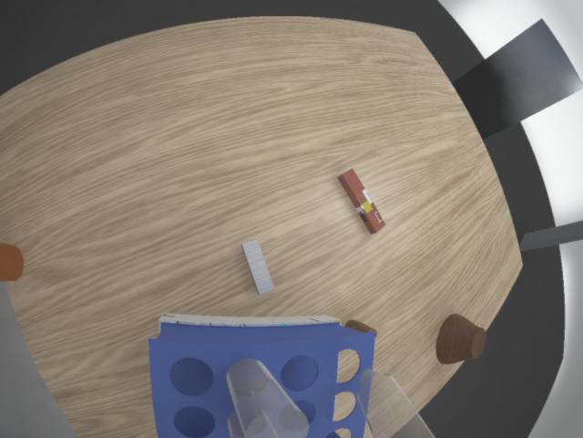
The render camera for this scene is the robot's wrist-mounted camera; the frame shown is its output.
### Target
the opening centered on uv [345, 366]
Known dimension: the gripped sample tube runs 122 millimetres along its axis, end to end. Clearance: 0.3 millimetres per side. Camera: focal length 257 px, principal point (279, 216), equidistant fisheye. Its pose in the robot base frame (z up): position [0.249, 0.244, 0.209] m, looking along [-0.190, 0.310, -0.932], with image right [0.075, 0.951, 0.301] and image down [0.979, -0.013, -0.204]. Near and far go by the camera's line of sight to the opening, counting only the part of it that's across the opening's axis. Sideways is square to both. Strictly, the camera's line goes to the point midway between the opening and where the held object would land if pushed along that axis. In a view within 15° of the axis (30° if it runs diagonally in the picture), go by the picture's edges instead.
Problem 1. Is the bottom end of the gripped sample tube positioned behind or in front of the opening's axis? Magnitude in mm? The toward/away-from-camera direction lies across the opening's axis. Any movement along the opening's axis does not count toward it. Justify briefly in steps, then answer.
Tip at (367, 372), opening at (345, 366)
Gap along the axis ≈ 7.6 mm
Pushed straight in, it lands at (361, 369)
Its miss has a component of 15.6 px away from the viewer
Scale that way ≈ 0.96 px/mm
Offset = 15.6 / 0.96 = 16.2 mm
Answer: 16.2 mm behind
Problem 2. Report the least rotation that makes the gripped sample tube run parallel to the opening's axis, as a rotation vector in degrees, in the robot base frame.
[-20, -8, 0]
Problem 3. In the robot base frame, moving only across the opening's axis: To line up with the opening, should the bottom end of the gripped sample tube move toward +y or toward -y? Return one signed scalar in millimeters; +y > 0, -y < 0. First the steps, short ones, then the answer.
Move toward the bottom of the picture ≈ 3.8 mm, along [0.77, -0.64, 0.00]
Move away from the viewer ≈ -16.3 mm, along [0.64, 0.77, 0.00]
y: 3.8 × -0.64 + -16.3 × 0.77 = -15.0 mm
Answer: -15.0
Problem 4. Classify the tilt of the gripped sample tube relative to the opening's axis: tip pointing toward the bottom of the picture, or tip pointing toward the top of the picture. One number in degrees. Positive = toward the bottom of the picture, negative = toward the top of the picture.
-19
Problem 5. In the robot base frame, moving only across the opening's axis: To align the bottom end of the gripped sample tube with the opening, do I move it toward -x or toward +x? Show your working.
Move toward the bottom of the picture ≈ 3.8 mm, along [0.77, -0.64, 0.00]
Move away from the viewer ≈ -16.3 mm, along [0.64, 0.77, 0.00]
x: 3.8 × 0.77 + -16.3 × 0.64 = -7.5 mm
Answer: -x
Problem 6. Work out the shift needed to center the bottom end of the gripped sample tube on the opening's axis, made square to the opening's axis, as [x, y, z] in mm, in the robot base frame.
[-7.4, -15.0, 0.0]
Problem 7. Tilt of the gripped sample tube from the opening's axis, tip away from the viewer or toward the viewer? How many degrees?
11 deg away
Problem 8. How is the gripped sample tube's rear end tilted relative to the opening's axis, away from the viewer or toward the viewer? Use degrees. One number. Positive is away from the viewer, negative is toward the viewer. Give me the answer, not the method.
-11
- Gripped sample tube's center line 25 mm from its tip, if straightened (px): (388, 382)
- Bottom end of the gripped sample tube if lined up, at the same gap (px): (350, 369)
